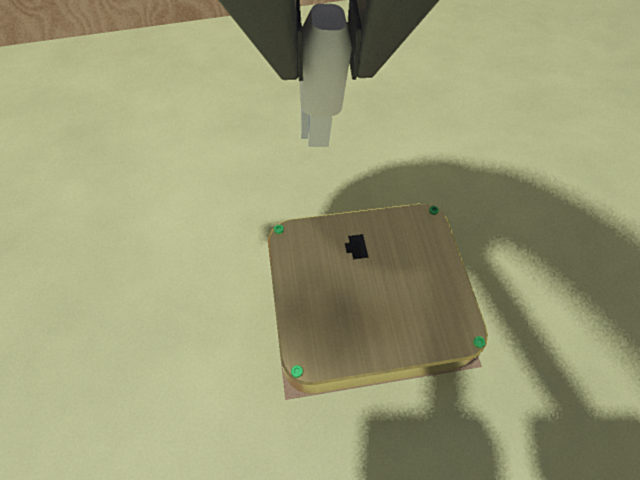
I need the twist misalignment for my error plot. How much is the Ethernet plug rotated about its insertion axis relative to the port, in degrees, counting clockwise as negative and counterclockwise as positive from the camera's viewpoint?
-5°
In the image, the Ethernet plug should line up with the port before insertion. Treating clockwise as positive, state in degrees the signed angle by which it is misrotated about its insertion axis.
+5°
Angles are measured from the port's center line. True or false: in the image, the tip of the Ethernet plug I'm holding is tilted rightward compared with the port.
False
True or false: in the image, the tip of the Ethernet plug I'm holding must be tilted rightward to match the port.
True
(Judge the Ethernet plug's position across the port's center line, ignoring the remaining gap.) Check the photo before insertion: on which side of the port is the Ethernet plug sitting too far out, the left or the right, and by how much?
The left, 19.6 mm
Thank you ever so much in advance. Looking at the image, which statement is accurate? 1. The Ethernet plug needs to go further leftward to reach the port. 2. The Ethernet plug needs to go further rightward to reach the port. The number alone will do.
2
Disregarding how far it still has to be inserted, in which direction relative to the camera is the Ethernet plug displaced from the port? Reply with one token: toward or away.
away
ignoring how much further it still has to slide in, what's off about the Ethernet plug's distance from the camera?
it's too far
